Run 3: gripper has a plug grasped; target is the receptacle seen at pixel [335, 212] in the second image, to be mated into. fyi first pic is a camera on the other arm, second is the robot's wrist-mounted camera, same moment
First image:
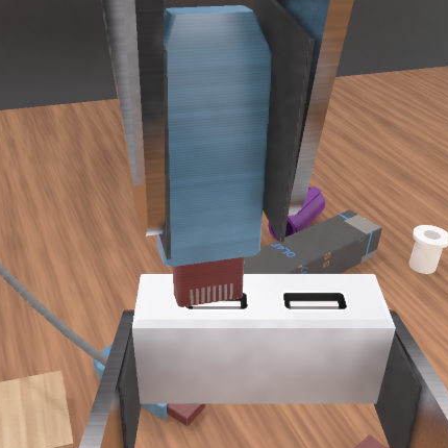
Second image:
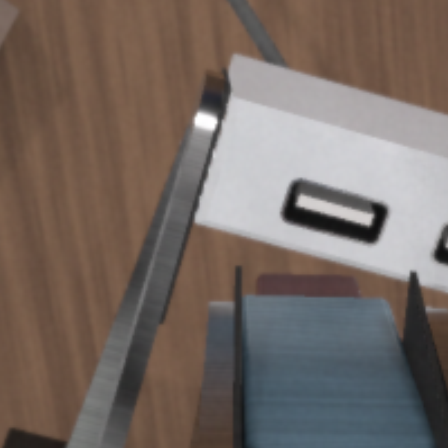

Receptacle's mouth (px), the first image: (216, 300)
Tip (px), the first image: (207, 295)
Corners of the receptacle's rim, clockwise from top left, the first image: (186, 292), (246, 292), (248, 309), (185, 309)
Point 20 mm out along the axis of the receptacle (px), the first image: (217, 219)
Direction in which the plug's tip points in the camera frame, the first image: [-0.01, 0.84, 0.54]
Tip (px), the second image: (306, 293)
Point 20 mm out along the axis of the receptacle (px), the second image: (347, 275)
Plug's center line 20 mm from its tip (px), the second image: (318, 362)
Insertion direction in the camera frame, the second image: [0.01, -0.35, 0.94]
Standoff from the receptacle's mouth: 8.3 mm
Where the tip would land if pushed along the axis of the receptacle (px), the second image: (303, 266)
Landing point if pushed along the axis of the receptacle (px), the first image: (208, 328)

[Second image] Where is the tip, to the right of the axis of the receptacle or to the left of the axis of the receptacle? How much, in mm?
5.3 mm left

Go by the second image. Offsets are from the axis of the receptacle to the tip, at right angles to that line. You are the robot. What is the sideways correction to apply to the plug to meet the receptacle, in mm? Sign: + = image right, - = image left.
+5.3 mm

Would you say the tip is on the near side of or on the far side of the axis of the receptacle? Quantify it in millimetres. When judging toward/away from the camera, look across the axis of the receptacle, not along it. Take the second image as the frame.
6.9 mm to the far side

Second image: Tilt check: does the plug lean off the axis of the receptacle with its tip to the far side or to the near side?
Far side

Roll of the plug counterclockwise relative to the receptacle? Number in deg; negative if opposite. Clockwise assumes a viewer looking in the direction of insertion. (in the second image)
+15

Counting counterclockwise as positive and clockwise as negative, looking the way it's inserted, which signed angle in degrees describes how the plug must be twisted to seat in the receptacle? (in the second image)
-15°

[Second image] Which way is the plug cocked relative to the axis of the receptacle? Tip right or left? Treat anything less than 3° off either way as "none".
none

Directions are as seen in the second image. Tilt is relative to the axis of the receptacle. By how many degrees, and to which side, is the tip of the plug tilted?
2° to the left

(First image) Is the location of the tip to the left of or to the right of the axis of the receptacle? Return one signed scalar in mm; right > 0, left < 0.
-1.7

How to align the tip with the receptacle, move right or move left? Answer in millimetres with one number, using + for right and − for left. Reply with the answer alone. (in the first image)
+1.7

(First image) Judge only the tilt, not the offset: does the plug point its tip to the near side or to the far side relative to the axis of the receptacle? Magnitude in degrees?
3° to the near side

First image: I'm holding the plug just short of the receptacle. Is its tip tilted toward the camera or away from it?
Toward the camera.
